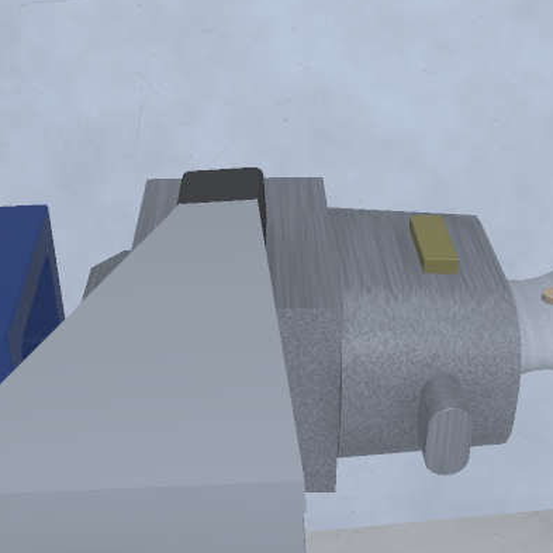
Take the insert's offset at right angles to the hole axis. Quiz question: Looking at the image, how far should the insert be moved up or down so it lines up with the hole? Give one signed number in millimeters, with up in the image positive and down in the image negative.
-2 mm
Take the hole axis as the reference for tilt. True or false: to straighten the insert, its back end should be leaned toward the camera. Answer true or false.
false
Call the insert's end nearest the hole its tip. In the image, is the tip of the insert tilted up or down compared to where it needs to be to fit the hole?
up
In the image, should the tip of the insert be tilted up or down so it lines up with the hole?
down
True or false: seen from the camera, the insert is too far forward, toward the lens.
False
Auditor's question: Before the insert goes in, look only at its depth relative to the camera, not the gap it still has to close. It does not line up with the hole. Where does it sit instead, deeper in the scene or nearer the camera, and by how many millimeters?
Deeper in the scene, 4 mm
